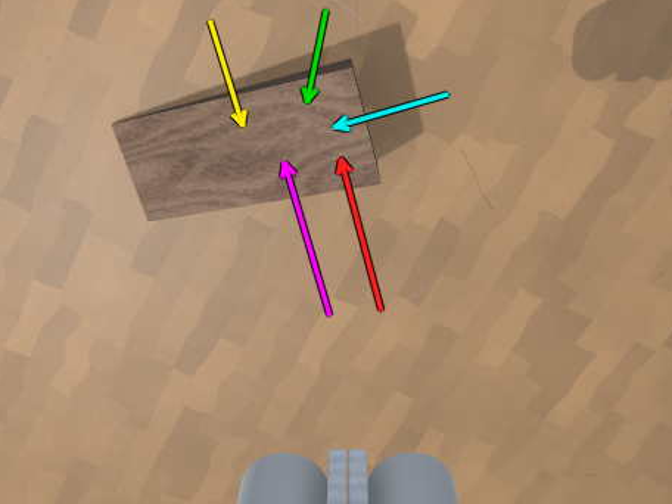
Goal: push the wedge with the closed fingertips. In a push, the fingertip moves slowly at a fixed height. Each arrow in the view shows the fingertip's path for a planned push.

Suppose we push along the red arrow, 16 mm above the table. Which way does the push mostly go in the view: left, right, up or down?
up

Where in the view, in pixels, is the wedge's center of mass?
(276, 139)

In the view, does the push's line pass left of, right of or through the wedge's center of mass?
Right of it

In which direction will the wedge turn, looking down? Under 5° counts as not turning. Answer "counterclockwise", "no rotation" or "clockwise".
counterclockwise
